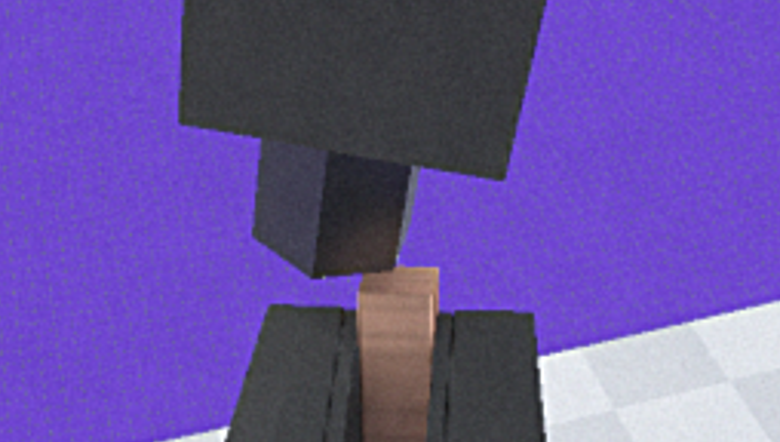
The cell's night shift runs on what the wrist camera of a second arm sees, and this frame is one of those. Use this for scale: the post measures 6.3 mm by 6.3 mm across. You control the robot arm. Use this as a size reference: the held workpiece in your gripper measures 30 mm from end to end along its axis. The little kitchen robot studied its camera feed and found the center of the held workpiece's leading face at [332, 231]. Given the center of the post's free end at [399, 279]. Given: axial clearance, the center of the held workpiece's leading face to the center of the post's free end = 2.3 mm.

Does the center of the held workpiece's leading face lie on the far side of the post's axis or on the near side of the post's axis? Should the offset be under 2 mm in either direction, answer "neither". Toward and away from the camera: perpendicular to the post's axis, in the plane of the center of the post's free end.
far side

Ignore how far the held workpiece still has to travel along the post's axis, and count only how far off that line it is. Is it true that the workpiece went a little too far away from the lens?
Yes

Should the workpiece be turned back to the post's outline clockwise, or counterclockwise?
clockwise

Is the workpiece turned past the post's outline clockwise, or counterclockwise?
counterclockwise

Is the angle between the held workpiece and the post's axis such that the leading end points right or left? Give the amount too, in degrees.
left, 8 deg

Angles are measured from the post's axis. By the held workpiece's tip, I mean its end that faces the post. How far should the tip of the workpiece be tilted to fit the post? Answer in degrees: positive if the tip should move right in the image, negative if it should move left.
+8°

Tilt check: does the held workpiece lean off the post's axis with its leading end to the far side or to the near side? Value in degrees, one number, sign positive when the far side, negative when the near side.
+19
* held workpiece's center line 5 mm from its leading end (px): [338, 185]
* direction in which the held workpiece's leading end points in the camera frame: [-0.19, 0.76, 0.62]
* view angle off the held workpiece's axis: 52 deg
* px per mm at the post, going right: 12.0
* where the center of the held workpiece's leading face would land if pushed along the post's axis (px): [333, 256]
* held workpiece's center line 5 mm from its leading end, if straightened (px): [331, 176]
